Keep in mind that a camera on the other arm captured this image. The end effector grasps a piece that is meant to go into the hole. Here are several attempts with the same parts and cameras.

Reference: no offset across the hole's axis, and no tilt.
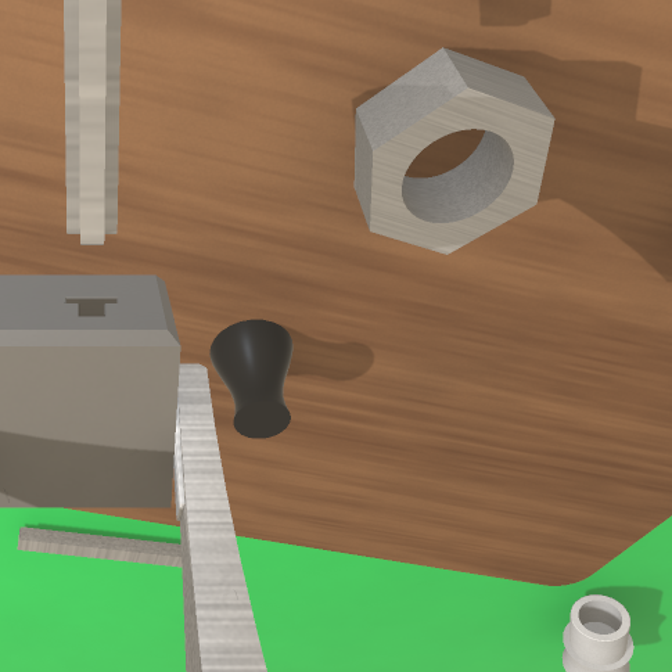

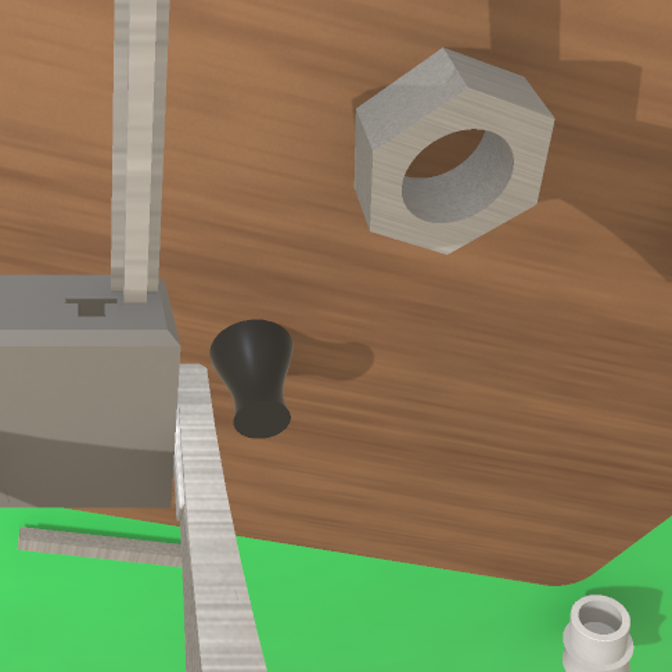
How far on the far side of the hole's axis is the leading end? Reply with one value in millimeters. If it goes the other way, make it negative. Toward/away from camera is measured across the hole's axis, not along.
3.8
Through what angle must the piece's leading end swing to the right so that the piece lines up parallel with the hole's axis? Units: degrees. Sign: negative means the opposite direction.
0
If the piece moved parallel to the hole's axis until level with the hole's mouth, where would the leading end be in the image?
(134, 298)

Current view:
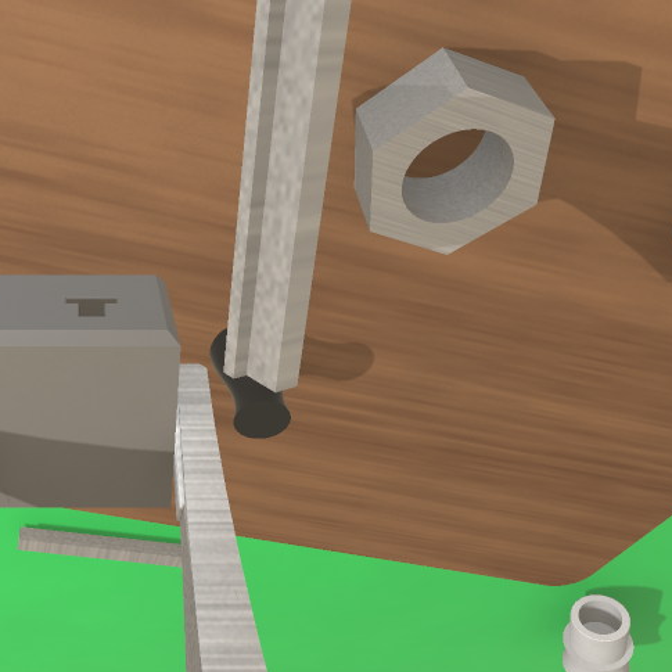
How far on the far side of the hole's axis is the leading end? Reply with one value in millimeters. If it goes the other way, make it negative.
-23.9
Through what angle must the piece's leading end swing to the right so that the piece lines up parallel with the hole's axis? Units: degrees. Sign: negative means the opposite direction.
0
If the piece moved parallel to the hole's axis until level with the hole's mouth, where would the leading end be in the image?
(265, 381)
